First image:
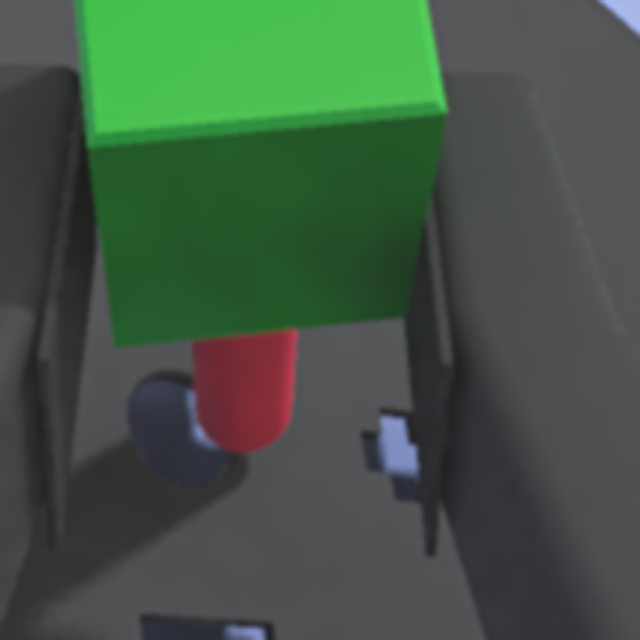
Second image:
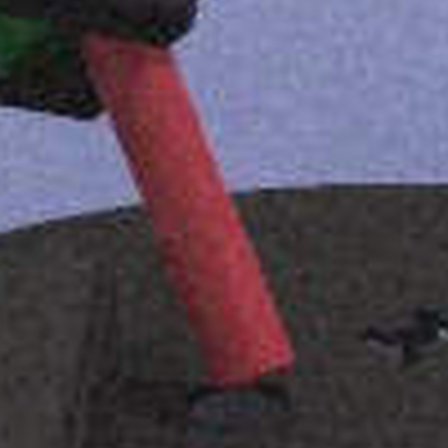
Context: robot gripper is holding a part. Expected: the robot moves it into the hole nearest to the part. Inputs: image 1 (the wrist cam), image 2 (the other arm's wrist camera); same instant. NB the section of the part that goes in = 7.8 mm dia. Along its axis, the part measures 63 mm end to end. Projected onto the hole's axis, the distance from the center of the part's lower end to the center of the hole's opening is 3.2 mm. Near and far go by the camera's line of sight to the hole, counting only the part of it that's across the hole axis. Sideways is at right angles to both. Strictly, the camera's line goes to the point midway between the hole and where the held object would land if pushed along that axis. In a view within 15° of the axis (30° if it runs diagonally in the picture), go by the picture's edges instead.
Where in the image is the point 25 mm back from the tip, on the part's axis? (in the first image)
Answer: (244, 278)
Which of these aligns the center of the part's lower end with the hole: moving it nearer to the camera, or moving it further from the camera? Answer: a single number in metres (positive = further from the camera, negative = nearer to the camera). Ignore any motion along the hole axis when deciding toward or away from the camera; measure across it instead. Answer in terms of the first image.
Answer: -0.0034
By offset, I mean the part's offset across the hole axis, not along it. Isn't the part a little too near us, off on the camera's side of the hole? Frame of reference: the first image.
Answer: No
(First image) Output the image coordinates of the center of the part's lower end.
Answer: (243, 410)
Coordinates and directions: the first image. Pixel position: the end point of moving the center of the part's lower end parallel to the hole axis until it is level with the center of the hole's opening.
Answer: (223, 425)
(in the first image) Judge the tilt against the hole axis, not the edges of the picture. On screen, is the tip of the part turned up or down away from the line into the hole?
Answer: down
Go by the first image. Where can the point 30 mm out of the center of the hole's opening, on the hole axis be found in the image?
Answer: (391, 255)
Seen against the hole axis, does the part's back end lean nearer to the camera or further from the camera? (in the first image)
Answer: Nearer
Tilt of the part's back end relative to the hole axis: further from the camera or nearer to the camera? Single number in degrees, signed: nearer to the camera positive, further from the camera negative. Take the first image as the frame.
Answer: +27
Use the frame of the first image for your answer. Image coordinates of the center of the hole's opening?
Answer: (184, 427)
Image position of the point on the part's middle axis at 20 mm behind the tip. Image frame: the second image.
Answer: (180, 184)
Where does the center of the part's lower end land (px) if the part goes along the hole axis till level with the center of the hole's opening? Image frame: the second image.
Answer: (261, 411)
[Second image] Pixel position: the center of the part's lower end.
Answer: (259, 381)
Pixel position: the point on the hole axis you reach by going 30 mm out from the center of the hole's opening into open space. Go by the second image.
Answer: (212, 101)
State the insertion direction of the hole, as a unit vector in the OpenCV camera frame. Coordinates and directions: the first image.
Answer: [-0.54, 0.47, 0.70]
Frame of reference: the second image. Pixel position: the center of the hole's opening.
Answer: (234, 399)
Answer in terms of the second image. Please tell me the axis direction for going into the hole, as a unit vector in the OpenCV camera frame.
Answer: [0.03, 0.88, 0.47]
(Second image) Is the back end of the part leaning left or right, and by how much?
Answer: Left, 18°
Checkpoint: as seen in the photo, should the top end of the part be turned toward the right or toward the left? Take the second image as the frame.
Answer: right
